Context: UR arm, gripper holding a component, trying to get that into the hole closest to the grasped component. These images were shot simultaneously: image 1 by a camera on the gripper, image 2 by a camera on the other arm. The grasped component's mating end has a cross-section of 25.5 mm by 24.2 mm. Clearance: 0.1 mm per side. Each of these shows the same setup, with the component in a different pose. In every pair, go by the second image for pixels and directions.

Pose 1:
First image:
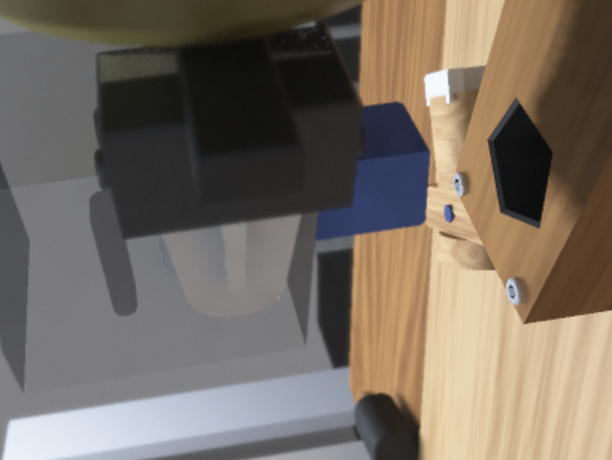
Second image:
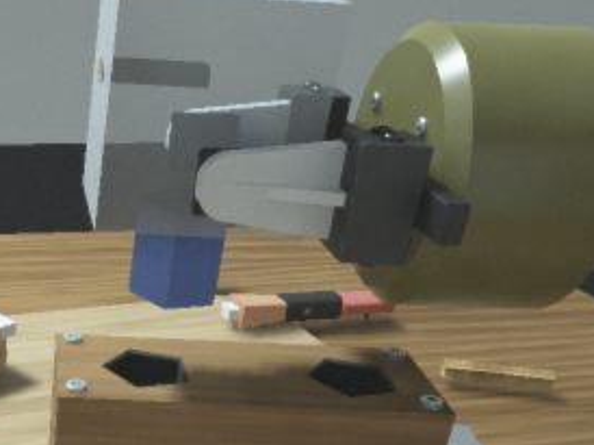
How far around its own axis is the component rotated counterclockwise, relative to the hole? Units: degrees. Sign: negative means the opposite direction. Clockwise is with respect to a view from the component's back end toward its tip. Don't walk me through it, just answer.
2
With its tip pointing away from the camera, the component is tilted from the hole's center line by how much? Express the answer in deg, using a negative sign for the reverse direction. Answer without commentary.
1
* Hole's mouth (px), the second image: (147, 368)
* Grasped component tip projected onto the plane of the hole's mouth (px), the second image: (162, 368)

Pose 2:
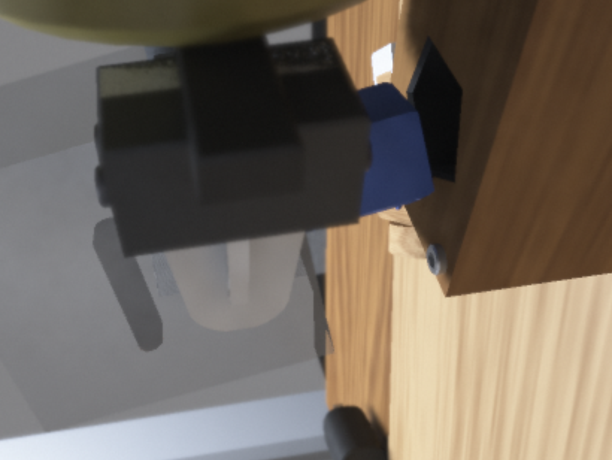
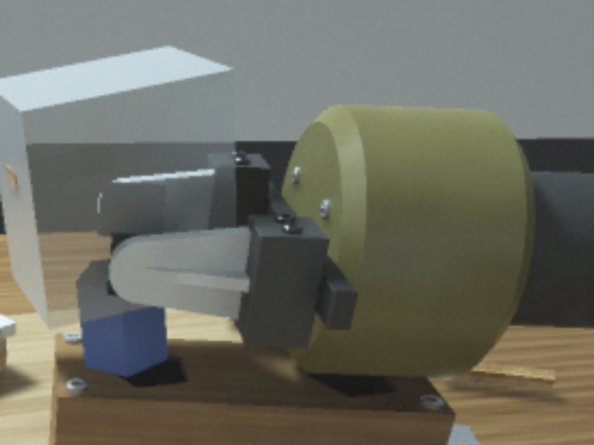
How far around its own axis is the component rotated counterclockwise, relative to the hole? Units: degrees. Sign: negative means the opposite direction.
15
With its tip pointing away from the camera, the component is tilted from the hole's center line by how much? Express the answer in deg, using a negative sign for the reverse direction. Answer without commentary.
3
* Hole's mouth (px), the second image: (147, 368)
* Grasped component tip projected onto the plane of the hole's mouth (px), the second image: (125, 366)

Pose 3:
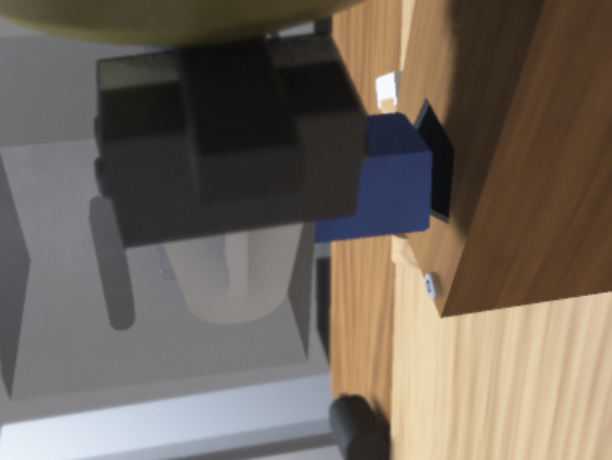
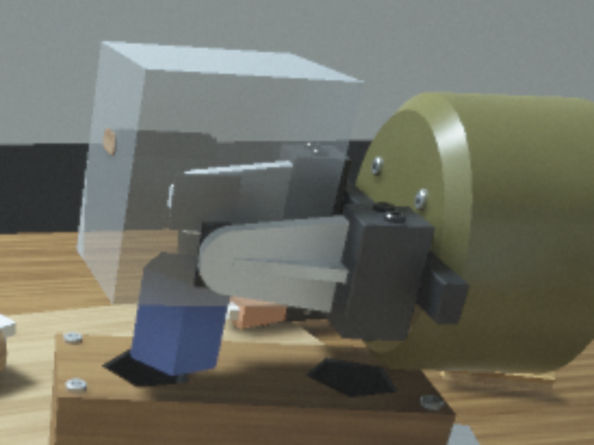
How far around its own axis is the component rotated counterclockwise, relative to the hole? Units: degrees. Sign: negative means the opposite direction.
11
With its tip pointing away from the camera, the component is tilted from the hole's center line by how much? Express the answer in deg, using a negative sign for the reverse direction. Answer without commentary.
-1
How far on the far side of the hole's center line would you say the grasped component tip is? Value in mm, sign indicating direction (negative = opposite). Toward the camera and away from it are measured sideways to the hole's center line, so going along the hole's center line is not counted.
-7.5
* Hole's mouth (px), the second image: (147, 368)
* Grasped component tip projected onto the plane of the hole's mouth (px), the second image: (169, 381)

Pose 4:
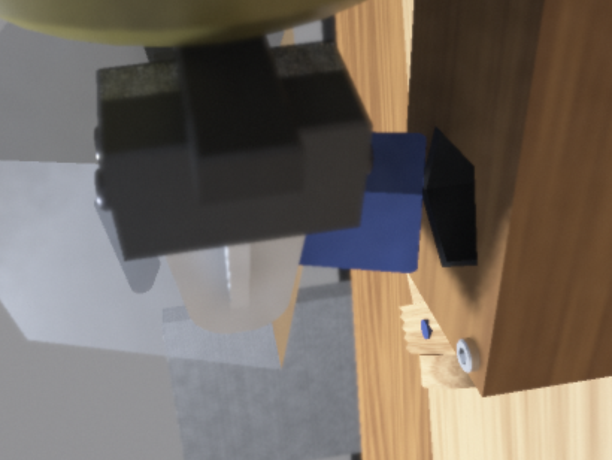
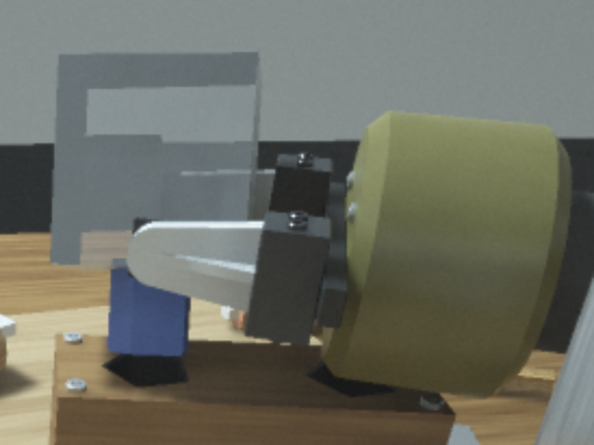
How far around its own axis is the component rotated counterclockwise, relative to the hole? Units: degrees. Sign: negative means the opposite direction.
-15
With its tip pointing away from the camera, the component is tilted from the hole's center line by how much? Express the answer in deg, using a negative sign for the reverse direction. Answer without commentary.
-22
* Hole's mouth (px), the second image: (147, 368)
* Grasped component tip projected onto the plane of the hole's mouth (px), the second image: (148, 368)

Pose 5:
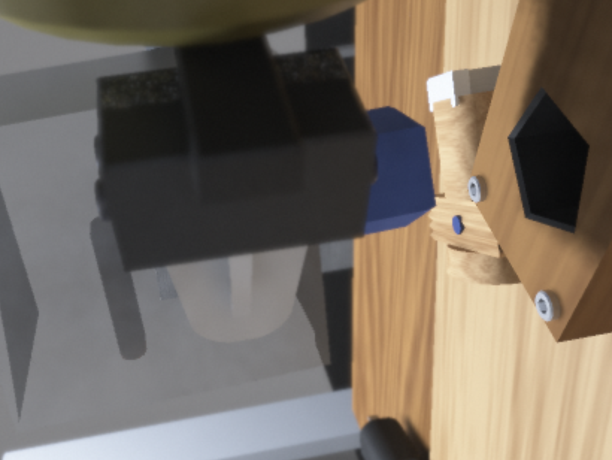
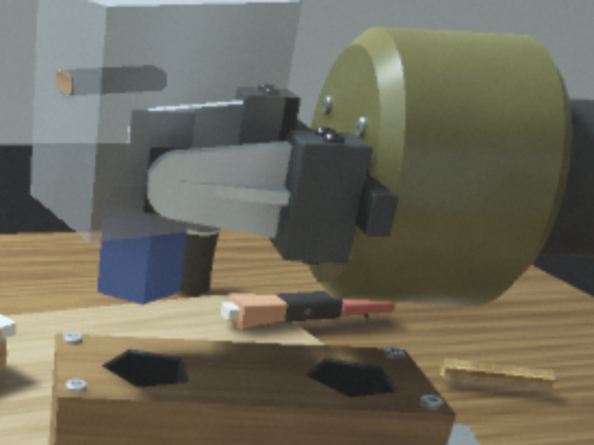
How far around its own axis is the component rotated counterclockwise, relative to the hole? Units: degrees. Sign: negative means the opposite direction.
22
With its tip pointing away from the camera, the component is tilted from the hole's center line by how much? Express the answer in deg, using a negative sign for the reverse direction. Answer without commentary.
2
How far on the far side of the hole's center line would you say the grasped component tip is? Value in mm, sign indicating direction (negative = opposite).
9.8
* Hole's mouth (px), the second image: (147, 368)
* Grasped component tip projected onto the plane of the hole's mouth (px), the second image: (129, 352)

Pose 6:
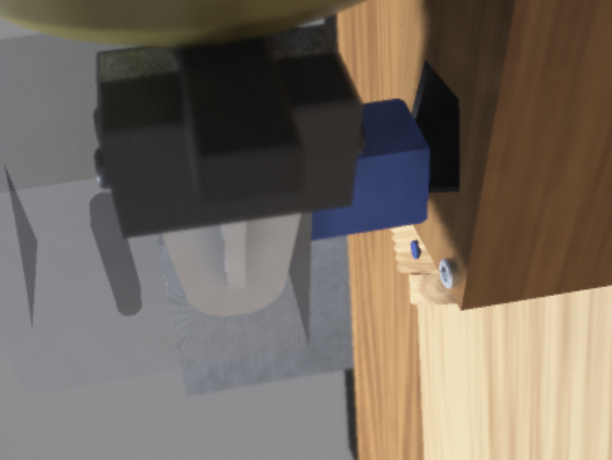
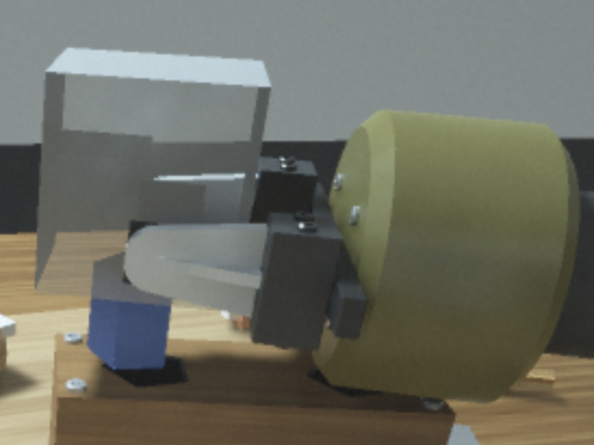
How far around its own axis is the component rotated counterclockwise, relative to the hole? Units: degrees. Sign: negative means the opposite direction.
-9
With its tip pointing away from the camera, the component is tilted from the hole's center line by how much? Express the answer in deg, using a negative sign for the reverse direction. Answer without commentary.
0
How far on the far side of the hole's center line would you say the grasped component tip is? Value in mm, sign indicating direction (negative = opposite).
-1.1
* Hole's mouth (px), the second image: (147, 368)
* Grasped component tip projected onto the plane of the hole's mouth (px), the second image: (128, 367)
